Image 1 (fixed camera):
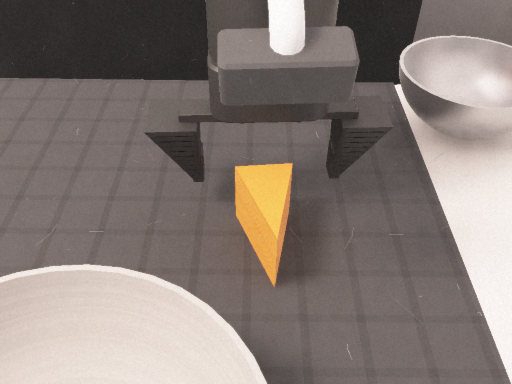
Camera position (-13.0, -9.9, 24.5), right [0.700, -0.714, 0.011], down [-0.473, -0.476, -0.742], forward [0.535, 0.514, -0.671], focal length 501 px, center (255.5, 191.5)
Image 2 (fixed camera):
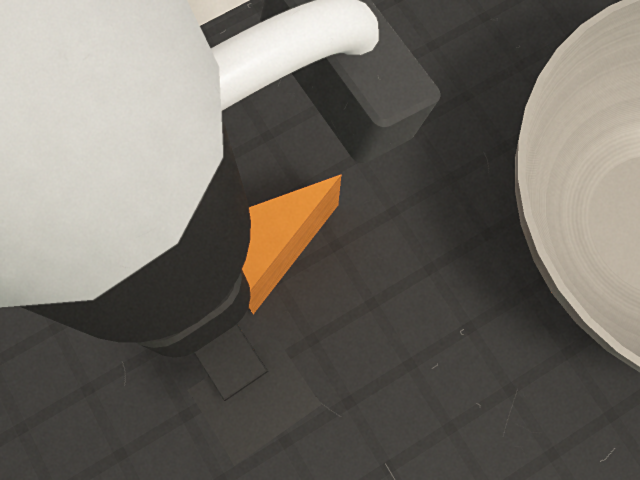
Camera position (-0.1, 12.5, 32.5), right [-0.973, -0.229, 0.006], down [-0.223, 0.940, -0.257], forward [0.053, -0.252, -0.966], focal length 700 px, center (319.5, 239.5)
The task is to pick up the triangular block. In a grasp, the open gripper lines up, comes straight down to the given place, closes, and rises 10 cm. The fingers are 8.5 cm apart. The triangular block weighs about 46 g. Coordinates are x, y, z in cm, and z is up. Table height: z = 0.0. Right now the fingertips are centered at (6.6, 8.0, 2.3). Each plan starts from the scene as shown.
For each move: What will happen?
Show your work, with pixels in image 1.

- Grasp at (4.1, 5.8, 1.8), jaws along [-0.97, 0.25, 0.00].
Open fingertips: (205, 236) and (317, 189)
Their height above the table: 1.8 cm
Way in: clear.
The fingers overlap it by 2.5 cm from their tips.
Width at the pads: 3.5 cm
Once gripped, the pads press on it about 15° from head-on.
Weight: about 46 g
Center of mass: (266, 212), 0.7 cm horizontally from the middle of where it's gripped
The pads can hold that.
Answer: It's held firmly, and lifts cleanly.

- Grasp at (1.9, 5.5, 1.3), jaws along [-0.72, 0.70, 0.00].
Open fingertips: (175, 238) and (310, 236)
Their height above the table: 1.3 cm
Way in: clear.
The fingers overlap it by 3.0 cm from their tips.
Width at the pads: 2.0 cm
Once gripped, the pads press on it about 15° from head-on.
Weight: about 46 g
Center of mass: (266, 212), 1.4 cm horizontally from the middle of where it's gripped
The pads can hold that.
Answer: It's held firmly, and lifts cleanly.

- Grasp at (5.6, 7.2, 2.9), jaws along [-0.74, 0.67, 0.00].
Open fingertips: (201, 180) and (329, 177)
Their height above the table: 2.9 cm
Way in: clear.
The fingers overlap it by 1.4 cm from their tips.
Width at the pads: 3.6 cm
Once gripped, the pads press on it head-on.
Weight: about 46 g
Center of mass: (266, 212), 2.1 cm horizontally from the middle of where it's gripped
The pads can hold that.
Answer: It's held firmly, and lifts cleanly.

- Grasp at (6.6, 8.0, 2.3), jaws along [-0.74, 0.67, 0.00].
Open fingertips: (204, 175) and (327, 171)
Their height above the table: 2.3 cm
Way in: clear.
Between the pads: nothing. They close 0.9 cm to the side of it.
Answer: The fingers miss it, and close on air.

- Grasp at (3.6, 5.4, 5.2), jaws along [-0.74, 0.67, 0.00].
Open fingertips: (193, 181) and (336, 177)
Their height above the table: 5.2 cm
Way in: clear.
Between the pads: nothing. They close 0.9 cm short of it.
Answer: The fingers miss it, and close on air.
